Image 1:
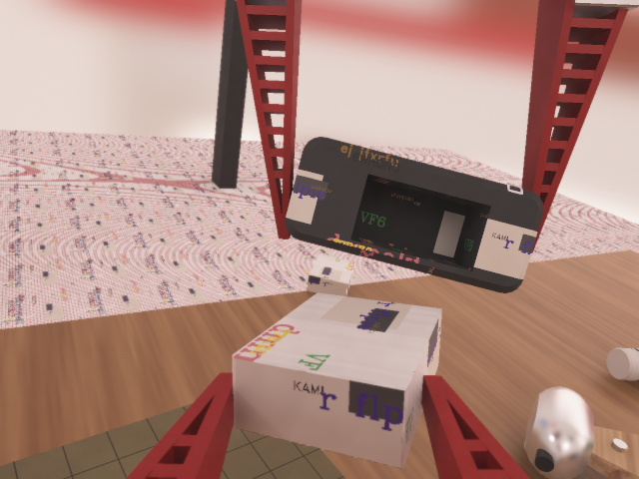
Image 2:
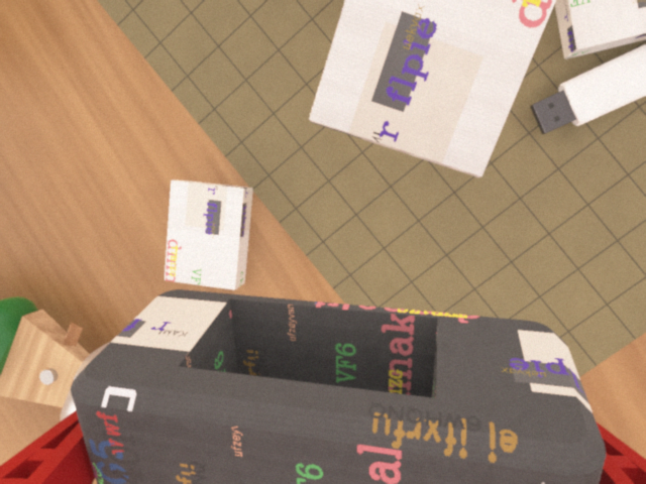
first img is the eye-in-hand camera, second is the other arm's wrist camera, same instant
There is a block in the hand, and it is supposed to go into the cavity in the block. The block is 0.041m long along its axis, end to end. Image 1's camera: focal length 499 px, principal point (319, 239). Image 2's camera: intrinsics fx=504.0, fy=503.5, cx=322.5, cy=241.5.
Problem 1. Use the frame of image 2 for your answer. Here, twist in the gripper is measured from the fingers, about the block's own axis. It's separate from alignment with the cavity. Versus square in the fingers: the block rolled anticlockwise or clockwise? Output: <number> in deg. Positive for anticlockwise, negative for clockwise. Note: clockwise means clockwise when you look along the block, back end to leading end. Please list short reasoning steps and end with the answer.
Across its leading end, its midline runs from (309, 118) to (469, 171)
Square in the fingers, that would run from (309, 118) to (468, 171)
So it's rolled about 1° clockwise
=> -1
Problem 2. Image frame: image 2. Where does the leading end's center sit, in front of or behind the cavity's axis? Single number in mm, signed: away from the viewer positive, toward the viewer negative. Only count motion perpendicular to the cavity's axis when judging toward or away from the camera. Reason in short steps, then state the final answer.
Leading end at (390, 145), cavity at (316, 340)
Gap along the axis ≈ 23.9 mm
Pushed straight in, it lands at (387, 266)
Its miss has a component of 73.6 px away from the viewer
Scale that way ≈ 2.91 px/mm
Offset = 73.6 / 2.91 = 25.3 mm
=> 25.3
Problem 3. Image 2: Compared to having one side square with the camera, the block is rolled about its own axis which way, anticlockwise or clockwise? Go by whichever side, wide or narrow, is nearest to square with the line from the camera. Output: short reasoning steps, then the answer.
Across its leading end, its midline runs from (309, 118) to (469, 171)
Square to the camera, that would run from (310, 118) to (472, 173)
So it's rolled about 10° anticlockwise
=> anticlockwise
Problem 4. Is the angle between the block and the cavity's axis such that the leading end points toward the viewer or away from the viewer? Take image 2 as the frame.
toward
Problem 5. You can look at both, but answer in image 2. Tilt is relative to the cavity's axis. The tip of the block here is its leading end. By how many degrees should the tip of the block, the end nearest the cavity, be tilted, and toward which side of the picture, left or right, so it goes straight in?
19° to the right
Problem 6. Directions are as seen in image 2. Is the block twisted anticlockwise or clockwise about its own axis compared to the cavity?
anticlockwise
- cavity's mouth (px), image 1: (420, 223)
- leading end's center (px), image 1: (376, 327)
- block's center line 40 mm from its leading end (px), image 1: (315, 406)
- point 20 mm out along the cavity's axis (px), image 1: (435, 226)
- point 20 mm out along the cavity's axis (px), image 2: (311, 217)
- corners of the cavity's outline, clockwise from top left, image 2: (229, 298), (437, 317), (436, 398), (178, 366)
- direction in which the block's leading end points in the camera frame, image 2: [-0.31, 0.91, 0.28]
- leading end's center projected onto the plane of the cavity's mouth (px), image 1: (368, 306)
